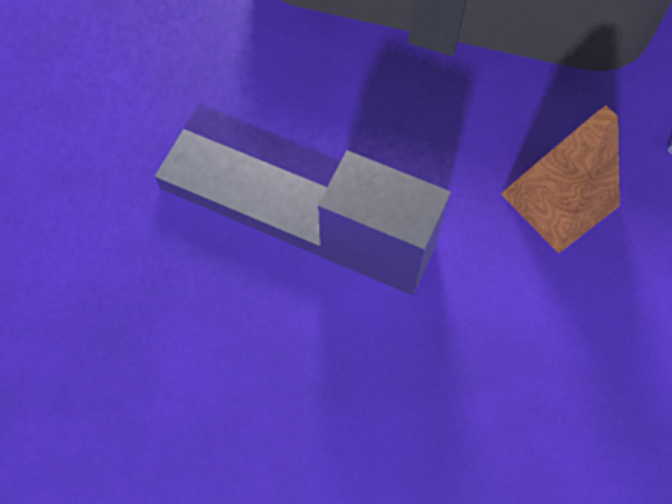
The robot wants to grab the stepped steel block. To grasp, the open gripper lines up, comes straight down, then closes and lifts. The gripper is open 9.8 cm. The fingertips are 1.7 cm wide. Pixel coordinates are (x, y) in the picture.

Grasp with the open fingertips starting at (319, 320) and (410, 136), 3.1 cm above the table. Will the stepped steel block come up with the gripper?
Yes.
